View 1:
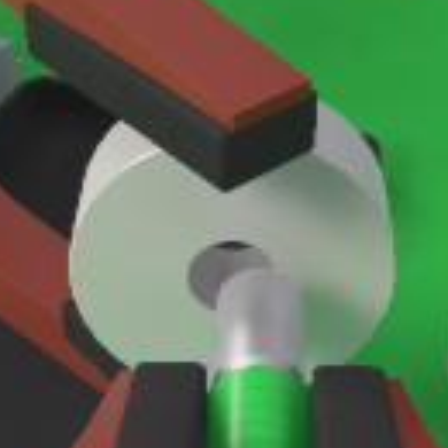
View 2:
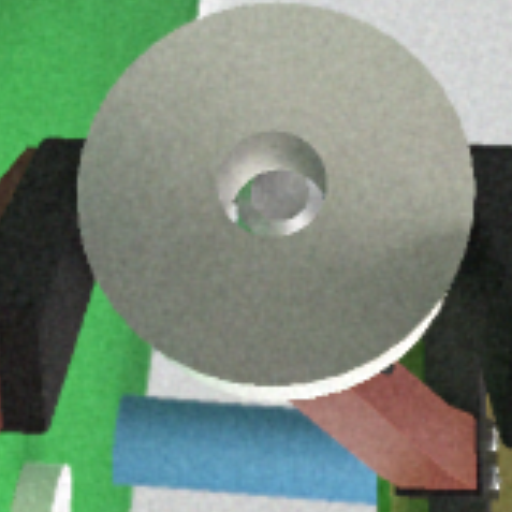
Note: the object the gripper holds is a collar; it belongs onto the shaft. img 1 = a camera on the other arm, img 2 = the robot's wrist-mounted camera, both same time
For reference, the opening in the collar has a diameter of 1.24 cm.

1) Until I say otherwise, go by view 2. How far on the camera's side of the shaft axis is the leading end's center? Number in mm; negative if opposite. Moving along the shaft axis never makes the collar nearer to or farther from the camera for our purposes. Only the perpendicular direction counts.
4.0
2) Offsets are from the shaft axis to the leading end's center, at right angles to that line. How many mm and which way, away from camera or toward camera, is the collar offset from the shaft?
4.0 mm toward the camera.
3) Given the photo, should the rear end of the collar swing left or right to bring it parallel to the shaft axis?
Right
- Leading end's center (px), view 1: [232, 278]
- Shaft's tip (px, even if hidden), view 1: [260, 291]
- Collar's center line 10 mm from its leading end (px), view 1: [233, 236]
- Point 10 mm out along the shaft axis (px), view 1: [261, 245]
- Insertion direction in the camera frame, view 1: [-0.05, 0.67, -0.74]
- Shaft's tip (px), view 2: [279, 192]
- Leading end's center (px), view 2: [279, 216]
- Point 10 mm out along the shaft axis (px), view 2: [280, 169]
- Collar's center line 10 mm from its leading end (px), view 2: [274, 195]
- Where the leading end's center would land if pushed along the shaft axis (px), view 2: [279, 222]
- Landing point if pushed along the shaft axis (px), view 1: [231, 291]
